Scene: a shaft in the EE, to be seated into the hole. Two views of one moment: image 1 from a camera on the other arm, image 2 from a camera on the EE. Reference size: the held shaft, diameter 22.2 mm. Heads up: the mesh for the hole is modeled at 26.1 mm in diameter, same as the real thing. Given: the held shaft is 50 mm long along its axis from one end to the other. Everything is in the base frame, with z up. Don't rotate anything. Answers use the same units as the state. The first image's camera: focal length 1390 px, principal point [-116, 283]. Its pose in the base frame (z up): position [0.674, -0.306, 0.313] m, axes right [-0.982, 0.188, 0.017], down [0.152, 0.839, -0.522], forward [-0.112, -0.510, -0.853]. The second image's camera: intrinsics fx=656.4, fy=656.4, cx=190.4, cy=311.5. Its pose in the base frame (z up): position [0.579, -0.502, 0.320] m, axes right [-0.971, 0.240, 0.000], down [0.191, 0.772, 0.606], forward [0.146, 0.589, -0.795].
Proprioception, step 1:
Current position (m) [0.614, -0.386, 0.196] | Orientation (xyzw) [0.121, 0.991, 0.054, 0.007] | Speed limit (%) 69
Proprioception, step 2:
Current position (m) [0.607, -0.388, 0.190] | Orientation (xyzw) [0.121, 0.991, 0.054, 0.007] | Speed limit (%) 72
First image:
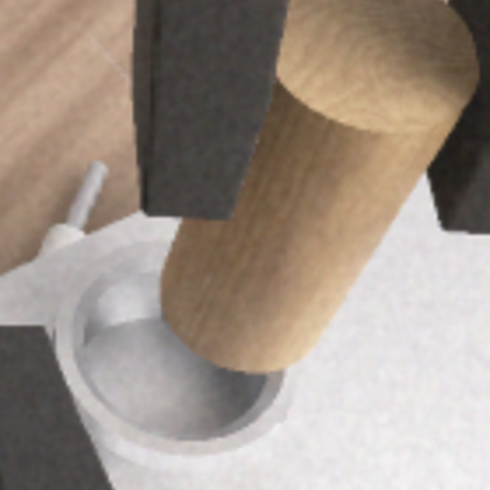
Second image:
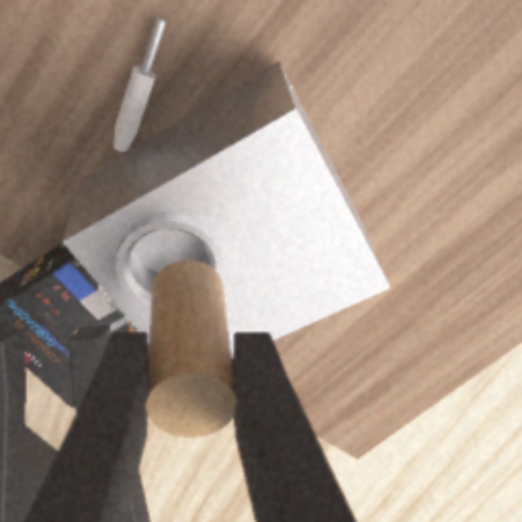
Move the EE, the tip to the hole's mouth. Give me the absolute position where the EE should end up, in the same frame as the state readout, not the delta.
[0.613, -0.389, 0.177]
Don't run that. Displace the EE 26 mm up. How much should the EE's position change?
[0.000, 0.000, 0.026]
